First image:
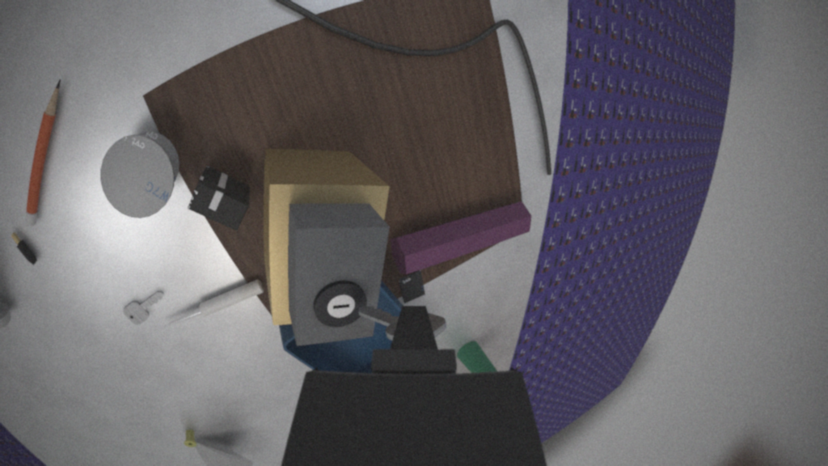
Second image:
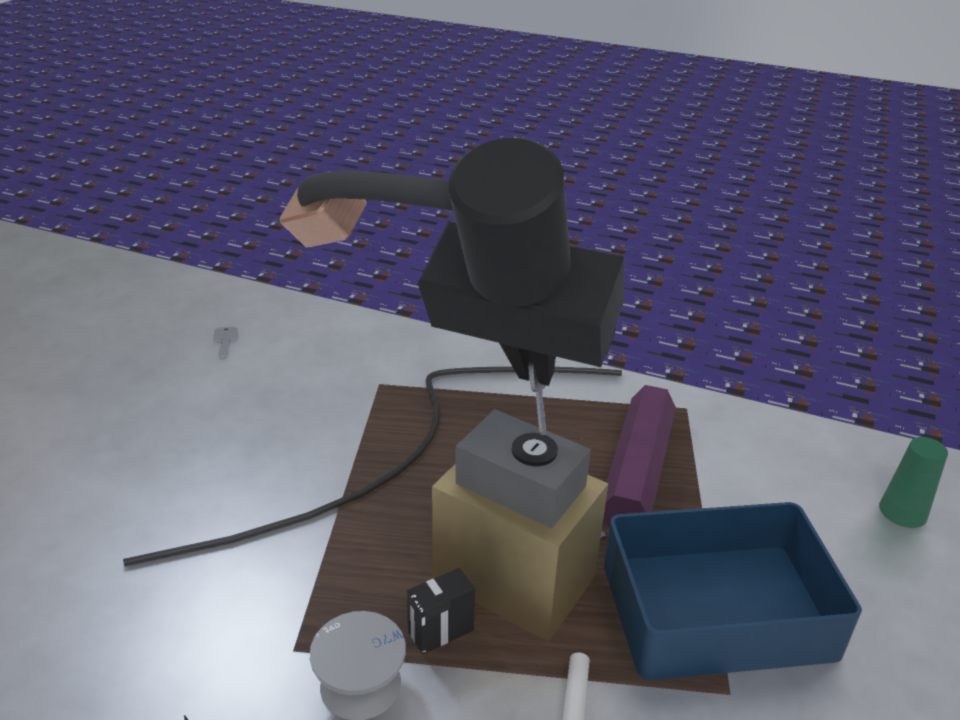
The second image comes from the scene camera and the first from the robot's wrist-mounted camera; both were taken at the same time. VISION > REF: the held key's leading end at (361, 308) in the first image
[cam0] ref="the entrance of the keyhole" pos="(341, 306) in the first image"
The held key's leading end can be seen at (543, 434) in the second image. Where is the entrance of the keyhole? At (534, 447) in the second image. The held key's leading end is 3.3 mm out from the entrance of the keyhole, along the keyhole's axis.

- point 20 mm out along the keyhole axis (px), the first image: (352, 331)
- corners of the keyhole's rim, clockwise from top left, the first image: (333, 305), (349, 304), (349, 307), (332, 308)
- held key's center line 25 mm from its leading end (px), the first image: (394, 320)
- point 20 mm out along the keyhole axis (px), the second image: (536, 421)
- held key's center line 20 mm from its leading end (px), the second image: (540, 402)
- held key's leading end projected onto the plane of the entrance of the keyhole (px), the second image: (543, 438)
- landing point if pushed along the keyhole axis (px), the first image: (359, 304)
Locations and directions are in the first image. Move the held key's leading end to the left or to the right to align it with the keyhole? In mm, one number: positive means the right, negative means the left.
-9
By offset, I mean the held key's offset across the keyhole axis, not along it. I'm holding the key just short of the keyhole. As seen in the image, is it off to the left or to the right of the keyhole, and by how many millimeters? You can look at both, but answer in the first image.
To the right, 9 mm
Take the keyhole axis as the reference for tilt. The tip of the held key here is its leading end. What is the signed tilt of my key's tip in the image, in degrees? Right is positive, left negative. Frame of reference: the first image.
-25°
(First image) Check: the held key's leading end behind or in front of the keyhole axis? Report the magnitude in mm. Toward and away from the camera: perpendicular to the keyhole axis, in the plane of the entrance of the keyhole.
4 mm behind
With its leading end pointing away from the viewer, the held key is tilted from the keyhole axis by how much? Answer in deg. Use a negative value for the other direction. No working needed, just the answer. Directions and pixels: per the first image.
12
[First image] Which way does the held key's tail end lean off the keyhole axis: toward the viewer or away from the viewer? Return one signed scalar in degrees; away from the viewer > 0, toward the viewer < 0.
-12
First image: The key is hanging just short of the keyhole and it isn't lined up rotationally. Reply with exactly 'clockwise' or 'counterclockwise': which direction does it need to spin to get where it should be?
clockwise
